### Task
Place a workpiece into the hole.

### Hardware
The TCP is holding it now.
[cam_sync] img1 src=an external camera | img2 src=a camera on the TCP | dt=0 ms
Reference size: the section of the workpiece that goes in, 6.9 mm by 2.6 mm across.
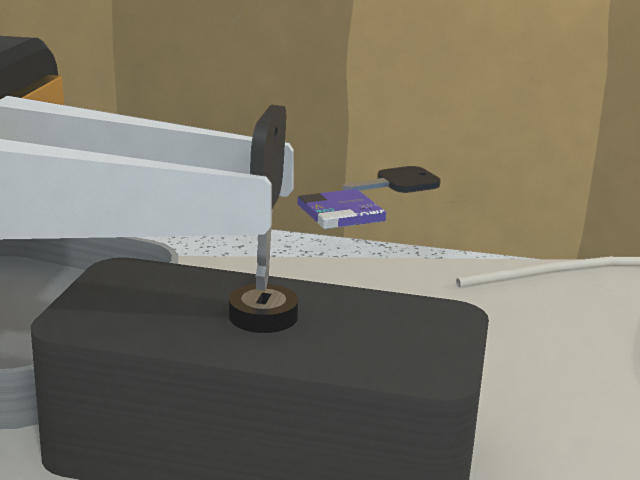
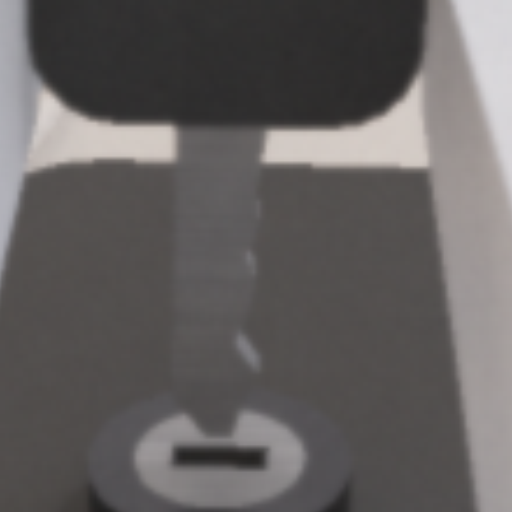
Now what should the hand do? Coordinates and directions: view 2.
Twist the workpiece 2° clockwise, as seen from its upper end. Move the workpiece 0.8 mm further from the camera. Then slide it straight in.
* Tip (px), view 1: [261, 288]
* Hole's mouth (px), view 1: [263, 298]
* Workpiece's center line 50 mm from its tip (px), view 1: [269, 123]
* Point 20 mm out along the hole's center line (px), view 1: [265, 235]
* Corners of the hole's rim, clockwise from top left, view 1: [262, 292], [272, 293], [265, 304], [255, 303]
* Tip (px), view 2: [219, 427]
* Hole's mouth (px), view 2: [219, 457]
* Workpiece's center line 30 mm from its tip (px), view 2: [226, 52]
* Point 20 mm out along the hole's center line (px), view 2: [220, 221]
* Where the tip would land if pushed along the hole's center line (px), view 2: [219, 463]
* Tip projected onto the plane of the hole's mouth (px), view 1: [261, 298]
